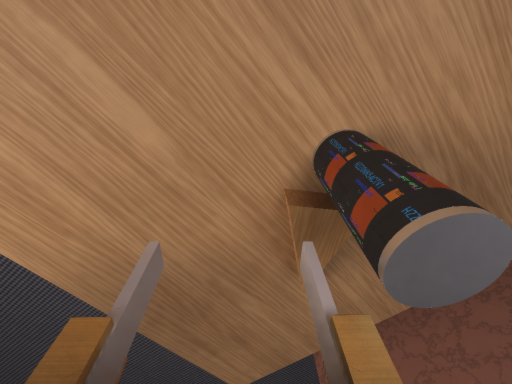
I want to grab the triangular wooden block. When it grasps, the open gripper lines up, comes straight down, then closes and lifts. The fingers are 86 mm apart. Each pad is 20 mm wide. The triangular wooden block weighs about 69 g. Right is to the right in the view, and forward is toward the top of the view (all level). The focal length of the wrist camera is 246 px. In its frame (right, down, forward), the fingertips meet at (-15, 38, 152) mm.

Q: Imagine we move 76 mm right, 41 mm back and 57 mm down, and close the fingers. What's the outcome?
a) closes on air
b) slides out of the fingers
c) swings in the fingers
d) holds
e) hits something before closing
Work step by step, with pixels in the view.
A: Open fingertips: (274, 244) and (368, 244)
Their height above the table: 35 mm
Way in: clear.
Between the pads: nothing. They close 4 mm short of it.
Answer: a
